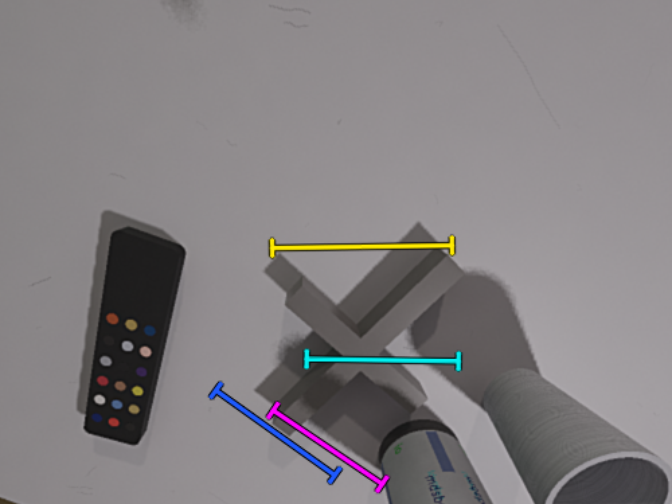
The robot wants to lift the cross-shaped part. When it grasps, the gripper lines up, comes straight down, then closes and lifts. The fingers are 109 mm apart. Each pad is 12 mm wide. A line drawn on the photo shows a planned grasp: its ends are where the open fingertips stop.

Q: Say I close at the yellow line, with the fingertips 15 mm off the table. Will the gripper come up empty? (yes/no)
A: yes
